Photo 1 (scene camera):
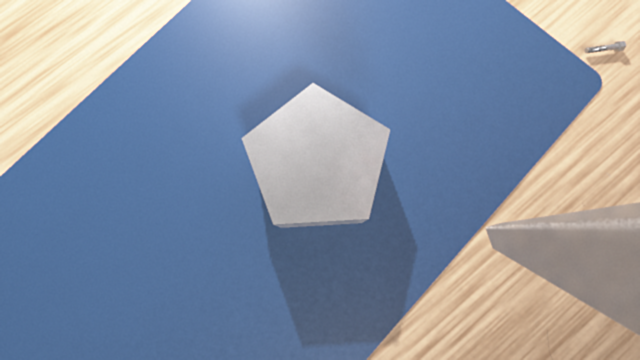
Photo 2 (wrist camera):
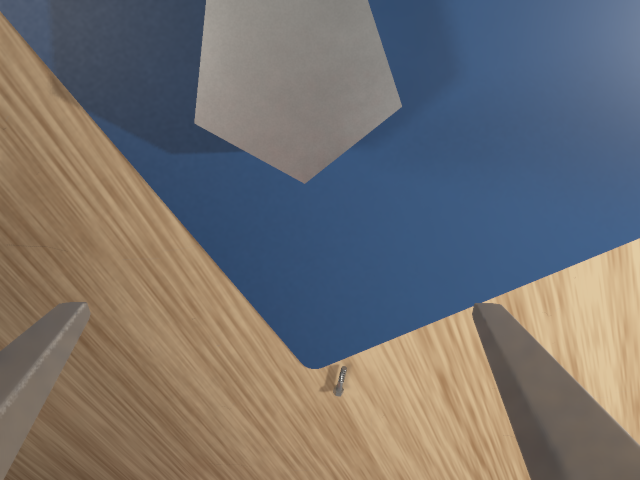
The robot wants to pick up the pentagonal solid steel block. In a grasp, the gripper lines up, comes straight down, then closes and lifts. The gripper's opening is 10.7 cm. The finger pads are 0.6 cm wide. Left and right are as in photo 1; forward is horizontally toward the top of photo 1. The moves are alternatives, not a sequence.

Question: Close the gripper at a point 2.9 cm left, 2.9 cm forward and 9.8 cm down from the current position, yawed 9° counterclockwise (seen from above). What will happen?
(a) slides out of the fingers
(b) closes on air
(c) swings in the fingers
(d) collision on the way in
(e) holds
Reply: d

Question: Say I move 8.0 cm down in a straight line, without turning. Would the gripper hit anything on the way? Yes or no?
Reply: No

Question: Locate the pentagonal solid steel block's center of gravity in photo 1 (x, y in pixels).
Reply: [317, 164]
